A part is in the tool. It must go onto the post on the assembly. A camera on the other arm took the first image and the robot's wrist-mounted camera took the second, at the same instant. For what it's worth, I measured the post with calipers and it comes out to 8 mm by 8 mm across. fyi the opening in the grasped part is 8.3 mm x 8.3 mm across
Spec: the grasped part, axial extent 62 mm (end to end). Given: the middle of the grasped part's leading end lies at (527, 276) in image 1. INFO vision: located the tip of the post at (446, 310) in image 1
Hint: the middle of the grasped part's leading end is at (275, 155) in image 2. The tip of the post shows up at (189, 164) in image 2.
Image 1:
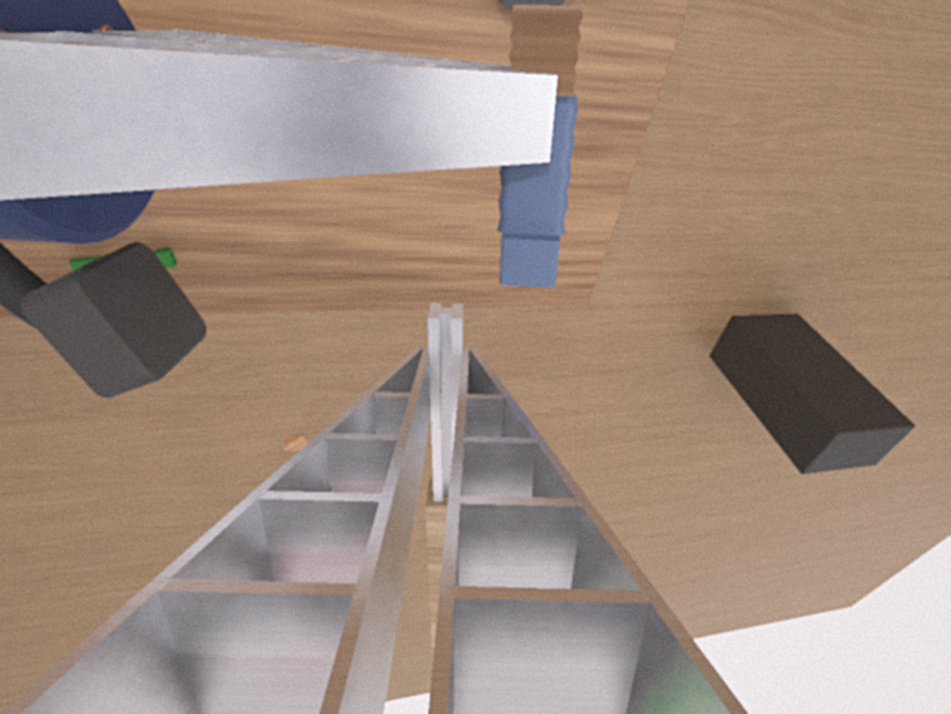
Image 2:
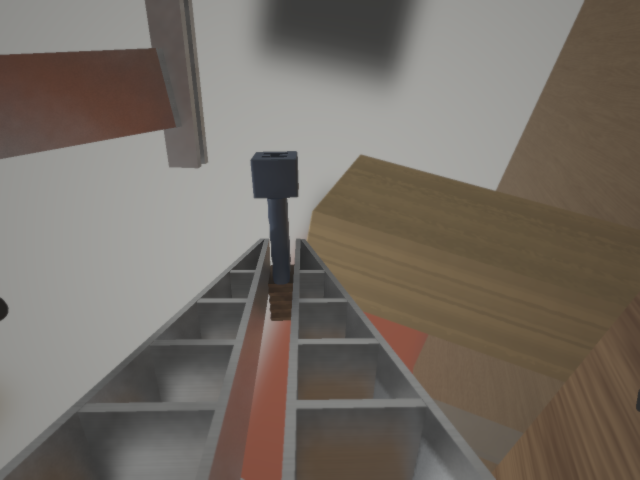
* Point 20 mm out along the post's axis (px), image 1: (445, 230)
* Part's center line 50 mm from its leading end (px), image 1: (542, 68)
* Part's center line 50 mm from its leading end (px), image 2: (283, 285)
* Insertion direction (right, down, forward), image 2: [0.02, -0.91, -0.40]
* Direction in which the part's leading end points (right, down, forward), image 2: [-0.01, -0.92, -0.40]
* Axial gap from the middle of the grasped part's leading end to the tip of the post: 0.5 mm
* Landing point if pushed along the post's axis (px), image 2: (274, 153)
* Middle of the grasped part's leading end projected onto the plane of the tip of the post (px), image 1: (527, 278)
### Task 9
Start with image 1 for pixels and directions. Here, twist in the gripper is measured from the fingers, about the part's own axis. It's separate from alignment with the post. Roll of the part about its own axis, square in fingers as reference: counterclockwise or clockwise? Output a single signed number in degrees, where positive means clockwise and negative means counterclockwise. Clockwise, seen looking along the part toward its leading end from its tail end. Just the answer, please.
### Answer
0
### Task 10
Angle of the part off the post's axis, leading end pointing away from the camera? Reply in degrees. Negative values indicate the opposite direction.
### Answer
-2
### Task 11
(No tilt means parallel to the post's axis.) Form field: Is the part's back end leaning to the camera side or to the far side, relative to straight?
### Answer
The back end leans 2° to the far side.
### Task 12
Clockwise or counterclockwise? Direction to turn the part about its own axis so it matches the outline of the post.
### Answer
Counterclockwise
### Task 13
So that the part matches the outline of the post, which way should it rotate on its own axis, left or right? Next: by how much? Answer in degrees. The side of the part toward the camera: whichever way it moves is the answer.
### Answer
Right, 5°
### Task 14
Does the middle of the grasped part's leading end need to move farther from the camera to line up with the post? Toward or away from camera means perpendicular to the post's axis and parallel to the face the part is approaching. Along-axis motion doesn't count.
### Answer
No
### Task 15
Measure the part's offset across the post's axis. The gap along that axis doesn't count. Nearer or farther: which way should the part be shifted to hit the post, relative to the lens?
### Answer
Nearer
